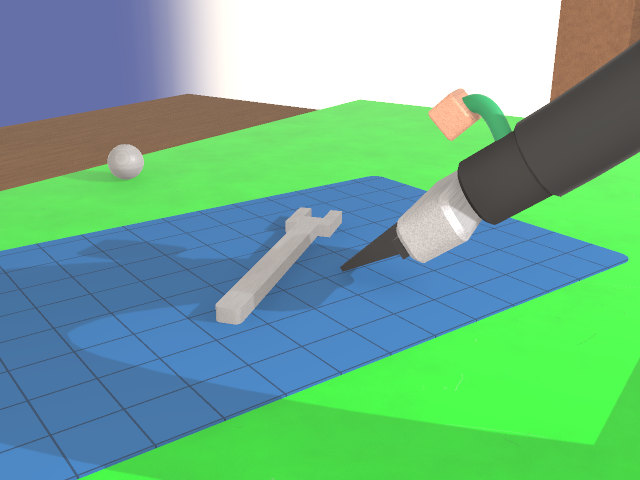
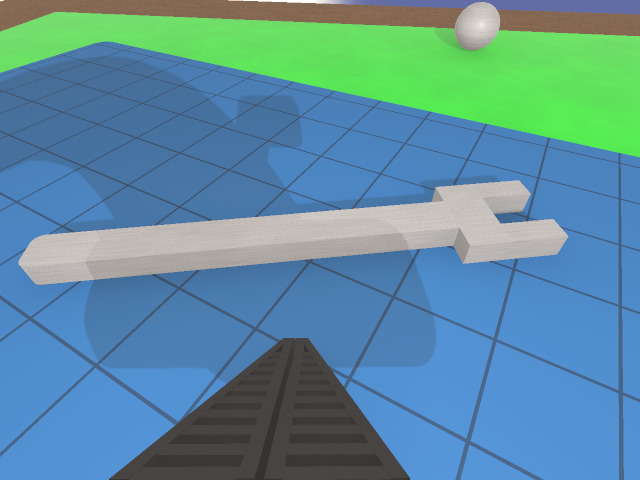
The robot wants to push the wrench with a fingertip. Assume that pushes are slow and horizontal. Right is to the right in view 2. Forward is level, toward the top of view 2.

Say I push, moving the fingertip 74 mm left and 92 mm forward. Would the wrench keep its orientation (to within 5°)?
No.

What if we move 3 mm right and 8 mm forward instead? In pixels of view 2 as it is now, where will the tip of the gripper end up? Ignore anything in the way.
(305, 324)

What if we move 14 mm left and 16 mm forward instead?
(262, 307)

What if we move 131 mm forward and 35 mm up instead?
(303, 102)

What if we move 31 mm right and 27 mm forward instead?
(372, 286)

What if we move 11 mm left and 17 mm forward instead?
(271, 306)
